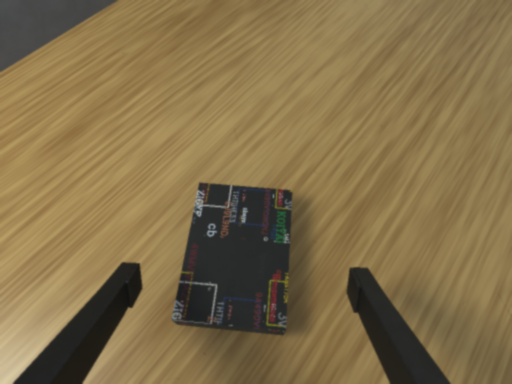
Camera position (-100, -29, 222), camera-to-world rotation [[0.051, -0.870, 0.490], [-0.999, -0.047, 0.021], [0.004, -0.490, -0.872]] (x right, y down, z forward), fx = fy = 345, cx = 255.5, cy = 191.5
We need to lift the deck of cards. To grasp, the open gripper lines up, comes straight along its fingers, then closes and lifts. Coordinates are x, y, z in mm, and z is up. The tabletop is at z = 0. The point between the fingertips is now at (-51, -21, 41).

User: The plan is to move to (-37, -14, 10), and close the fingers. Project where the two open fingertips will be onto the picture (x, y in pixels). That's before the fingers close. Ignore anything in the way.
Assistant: (148, 266) and (322, 270)

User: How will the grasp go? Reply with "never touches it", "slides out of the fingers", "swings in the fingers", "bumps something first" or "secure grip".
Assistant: secure grip

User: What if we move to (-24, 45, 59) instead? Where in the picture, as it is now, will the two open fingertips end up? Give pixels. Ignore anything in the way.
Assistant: (17, 208) and (224, 213)

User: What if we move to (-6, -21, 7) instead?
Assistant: (169, 224) and (330, 227)
